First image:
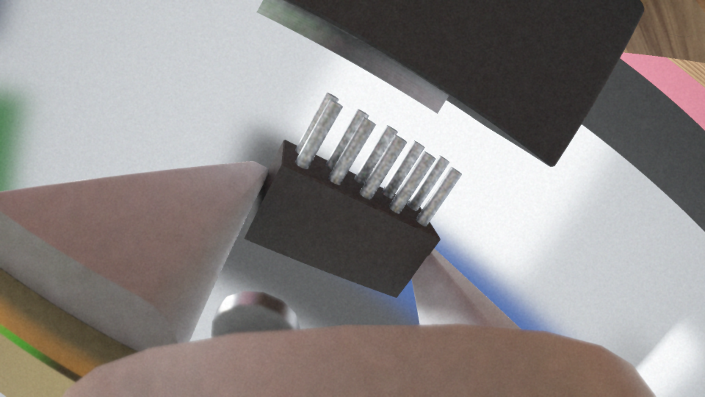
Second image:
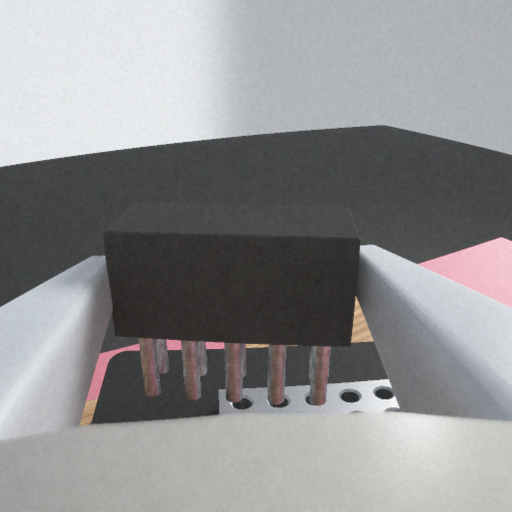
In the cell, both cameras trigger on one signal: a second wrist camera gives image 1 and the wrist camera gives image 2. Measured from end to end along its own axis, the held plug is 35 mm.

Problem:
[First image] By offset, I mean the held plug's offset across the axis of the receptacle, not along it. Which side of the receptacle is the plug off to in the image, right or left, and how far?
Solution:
Right, 17.5 mm
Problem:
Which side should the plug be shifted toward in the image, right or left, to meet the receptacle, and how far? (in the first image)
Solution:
Left, 17.5 mm
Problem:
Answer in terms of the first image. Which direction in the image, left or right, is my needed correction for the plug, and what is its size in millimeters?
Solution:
Left, 17.5 mm
